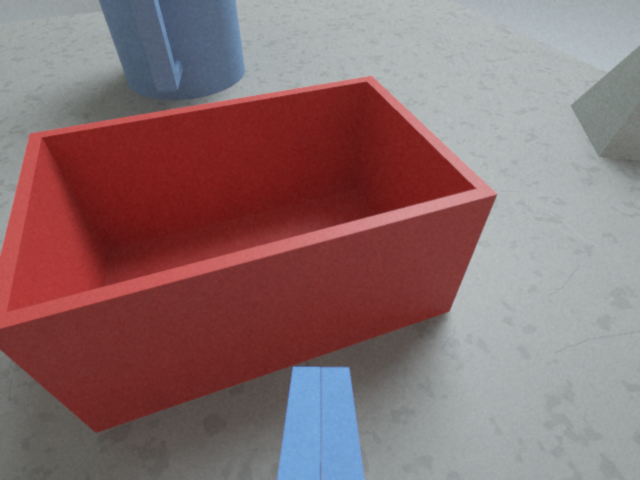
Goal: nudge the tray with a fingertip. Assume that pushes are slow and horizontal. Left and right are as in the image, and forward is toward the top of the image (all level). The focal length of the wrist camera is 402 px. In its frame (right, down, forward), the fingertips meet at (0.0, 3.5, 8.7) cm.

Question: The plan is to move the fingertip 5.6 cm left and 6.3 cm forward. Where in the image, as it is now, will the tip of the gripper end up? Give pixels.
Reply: (149, 207)

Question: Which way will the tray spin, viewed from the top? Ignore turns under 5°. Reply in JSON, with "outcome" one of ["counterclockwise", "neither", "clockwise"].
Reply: {"outcome": "clockwise"}

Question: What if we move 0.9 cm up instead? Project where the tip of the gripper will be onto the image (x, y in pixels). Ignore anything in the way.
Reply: (321, 382)

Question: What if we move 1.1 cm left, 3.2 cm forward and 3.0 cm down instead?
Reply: (287, 340)
